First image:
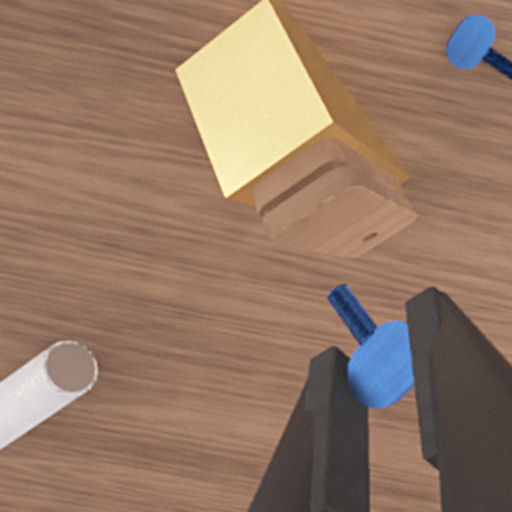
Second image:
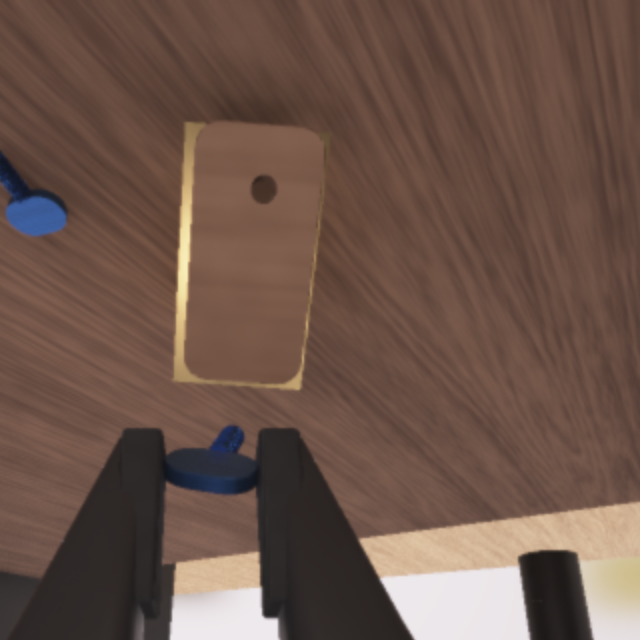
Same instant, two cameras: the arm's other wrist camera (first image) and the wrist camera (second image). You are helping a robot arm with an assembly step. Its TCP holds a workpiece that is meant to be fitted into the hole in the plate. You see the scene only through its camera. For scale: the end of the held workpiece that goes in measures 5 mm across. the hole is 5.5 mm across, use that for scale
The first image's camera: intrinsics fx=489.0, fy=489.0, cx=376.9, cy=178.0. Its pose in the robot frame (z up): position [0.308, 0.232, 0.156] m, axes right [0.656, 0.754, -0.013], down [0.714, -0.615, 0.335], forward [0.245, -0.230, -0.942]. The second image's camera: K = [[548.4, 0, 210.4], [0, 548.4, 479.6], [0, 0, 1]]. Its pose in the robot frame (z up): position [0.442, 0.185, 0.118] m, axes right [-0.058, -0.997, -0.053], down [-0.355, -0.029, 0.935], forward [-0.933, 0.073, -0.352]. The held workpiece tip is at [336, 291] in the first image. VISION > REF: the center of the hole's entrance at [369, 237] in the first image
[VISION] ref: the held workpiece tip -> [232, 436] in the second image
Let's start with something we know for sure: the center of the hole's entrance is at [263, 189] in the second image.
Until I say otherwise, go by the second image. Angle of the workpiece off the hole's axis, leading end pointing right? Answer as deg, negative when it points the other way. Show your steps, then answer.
Leading end at [232, 436]
20 mm back along its center line: [207, 475]
If it were straight, that would be at [237, 465]
The difference has a component of 30.5 px left
At about 6.06 px/mm, that's 30.5 / 6.06 = 5.0 mm
Its back end leans asin(5.0 / 20) = 14° that way, so its leading end points right
Answer: 14

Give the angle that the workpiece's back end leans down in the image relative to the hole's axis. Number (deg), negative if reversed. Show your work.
Leading end at [232, 436]
20 mm back along its center line: [207, 475]
If it were straight, that would be at [237, 465]
The difference has a component of 11.4 px down in the image
At about 5.79 px/mm, that's 11.4 / 5.79 = 2.0 mm
Its back end leans asin(2.0 / 20) = 6° that way, so its leading end points up in the image
Answer: 6

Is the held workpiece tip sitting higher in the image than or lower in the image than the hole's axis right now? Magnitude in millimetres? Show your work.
Leading end at [232, 436], hole at [263, 189]
Gap along the axis ≈ 21.2 mm
Pushed straight in, it lands at [229, 414]
Its miss has a component of 224.4 px down in the image
Scale that way ≈ 4.73 px/mm
Offset = 224.4 / 4.73 = 47.4 mm
Answer: Lower, 47.4 mm

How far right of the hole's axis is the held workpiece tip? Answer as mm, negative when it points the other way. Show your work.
Leading end at [232, 436], hole at [263, 189]
Gap along the axis ≈ 21.2 mm
Pushed straight in, it lands at [229, 414]
Its miss has a component of 30.0 px left
Scale that way ≈ 4.51 px/mm
Offset = 30.0 / 4.51 = 6.7 mm
Answer: -6.7
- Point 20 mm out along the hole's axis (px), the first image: [399, 296]
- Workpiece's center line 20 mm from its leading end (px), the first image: [397, 375]
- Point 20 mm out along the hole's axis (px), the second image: [274, 167]
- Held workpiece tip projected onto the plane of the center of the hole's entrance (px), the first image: [296, 203]

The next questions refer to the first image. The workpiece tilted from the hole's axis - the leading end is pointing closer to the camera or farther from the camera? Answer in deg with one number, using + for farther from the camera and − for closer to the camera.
11

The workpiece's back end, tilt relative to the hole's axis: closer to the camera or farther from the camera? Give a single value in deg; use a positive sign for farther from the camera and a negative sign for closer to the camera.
-11
